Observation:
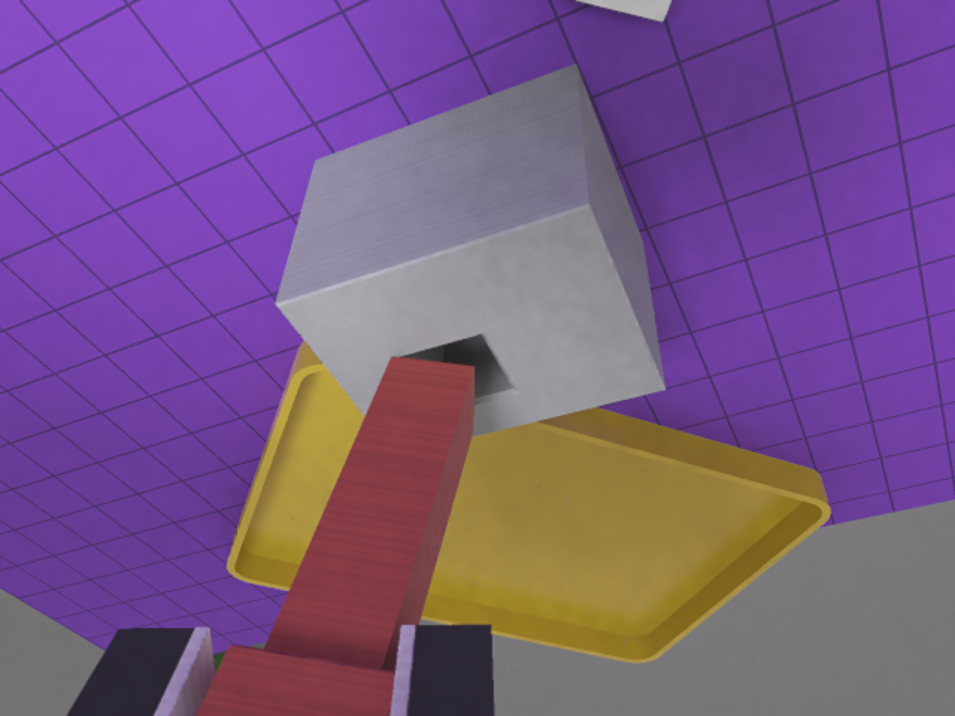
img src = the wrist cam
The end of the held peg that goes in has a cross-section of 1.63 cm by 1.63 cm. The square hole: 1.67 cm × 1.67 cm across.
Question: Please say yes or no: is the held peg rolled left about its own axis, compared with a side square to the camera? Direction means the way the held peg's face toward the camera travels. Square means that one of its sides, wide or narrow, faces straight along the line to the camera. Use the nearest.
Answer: Yes
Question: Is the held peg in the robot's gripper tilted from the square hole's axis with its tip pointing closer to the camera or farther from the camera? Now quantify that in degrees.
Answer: Farther, 8°
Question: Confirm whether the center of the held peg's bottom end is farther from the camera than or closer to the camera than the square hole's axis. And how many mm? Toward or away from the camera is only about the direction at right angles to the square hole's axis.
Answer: Farther, 1.6 mm
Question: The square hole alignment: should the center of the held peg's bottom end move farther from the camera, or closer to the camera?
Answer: Closer
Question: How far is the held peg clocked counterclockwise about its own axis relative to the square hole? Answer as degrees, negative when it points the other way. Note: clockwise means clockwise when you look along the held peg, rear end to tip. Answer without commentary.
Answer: -23
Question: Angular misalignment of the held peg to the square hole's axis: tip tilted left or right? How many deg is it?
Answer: Right, 9°
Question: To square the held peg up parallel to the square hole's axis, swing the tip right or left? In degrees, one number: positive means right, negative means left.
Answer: -9
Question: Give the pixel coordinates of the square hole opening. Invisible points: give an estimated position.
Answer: (459, 375)
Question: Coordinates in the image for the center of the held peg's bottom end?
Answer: (434, 392)
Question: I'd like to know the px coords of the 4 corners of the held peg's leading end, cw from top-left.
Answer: (394, 356), (472, 366), (471, 426), (398, 416)
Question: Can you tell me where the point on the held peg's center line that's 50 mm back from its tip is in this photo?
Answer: (361, 598)
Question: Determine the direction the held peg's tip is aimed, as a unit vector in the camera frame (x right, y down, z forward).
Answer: [0.18, -0.60, 0.78]
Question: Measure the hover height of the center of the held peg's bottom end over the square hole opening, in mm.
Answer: 3.4 mm
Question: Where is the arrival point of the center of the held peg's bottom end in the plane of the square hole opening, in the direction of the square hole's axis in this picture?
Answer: (435, 379)
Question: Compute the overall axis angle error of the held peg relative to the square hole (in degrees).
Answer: 12°
